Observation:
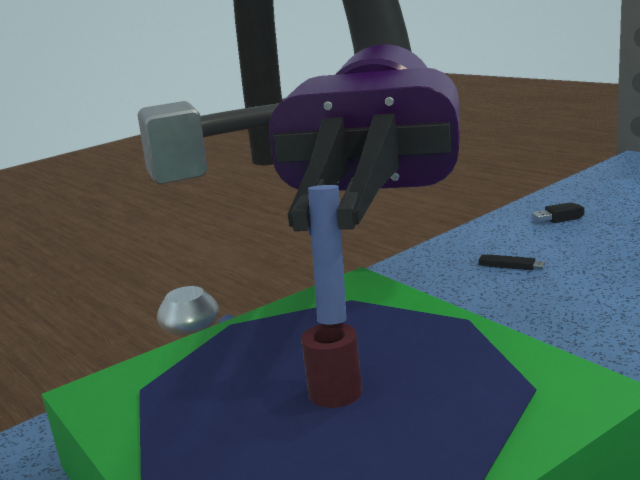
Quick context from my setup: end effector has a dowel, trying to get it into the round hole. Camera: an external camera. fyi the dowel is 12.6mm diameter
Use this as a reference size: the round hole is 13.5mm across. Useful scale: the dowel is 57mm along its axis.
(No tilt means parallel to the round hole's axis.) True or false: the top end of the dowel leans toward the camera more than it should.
False

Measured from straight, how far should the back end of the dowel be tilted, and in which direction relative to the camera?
9°, toward the camera

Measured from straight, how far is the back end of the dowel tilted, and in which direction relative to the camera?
9°, away from the camera

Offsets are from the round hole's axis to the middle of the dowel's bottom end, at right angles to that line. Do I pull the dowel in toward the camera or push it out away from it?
Pull it in toward the camera, 9.0 mm.

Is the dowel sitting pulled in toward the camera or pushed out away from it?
Pushed out away from the camera, 9.0 mm.

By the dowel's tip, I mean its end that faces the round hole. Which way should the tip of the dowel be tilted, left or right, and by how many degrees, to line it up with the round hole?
Right, 3 degrees

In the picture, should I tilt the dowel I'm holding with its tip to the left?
No

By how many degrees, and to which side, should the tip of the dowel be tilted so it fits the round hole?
3° to the right

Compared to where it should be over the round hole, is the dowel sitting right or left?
right
